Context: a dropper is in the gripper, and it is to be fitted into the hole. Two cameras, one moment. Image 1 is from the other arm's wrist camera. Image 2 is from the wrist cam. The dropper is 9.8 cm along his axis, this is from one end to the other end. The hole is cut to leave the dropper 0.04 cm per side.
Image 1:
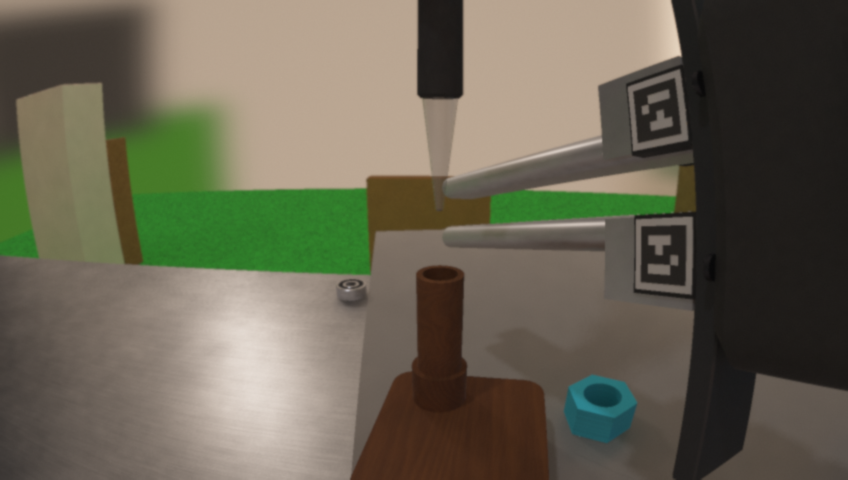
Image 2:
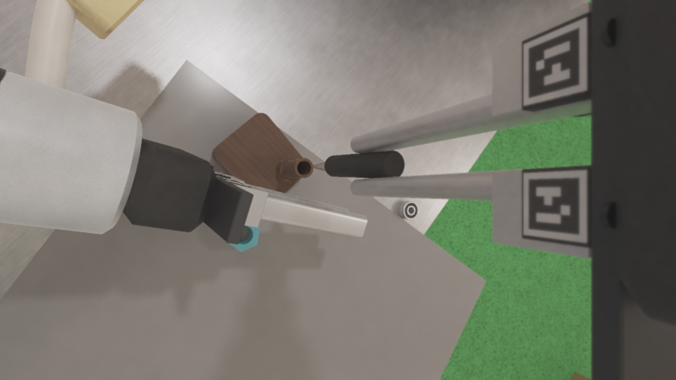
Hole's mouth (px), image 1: (440, 273)
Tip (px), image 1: (439, 210)
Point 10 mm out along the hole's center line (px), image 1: (440, 243)
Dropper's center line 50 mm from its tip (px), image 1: (440, 40)
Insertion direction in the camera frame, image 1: [0.01, 0.95, 0.30]
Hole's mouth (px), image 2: (304, 167)
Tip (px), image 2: (313, 166)
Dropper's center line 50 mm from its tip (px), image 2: (346, 165)
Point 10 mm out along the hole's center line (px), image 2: (308, 167)
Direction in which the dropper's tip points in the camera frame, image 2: [-0.43, -0.05, 0.90]
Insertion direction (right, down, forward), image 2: [-0.41, -0.02, 0.91]
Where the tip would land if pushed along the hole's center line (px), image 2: (304, 167)
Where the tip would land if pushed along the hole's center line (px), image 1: (439, 273)
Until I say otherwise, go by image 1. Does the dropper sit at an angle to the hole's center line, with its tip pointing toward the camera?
Yes
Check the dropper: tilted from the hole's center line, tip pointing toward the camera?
Yes
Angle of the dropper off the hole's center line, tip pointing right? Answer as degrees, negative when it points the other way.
0
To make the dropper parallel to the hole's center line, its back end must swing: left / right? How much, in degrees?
0 deg
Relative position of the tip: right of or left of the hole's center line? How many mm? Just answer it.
Left, 0.3 mm
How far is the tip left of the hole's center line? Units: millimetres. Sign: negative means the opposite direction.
0.3
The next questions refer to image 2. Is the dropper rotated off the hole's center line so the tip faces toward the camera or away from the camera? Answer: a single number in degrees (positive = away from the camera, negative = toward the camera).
-1
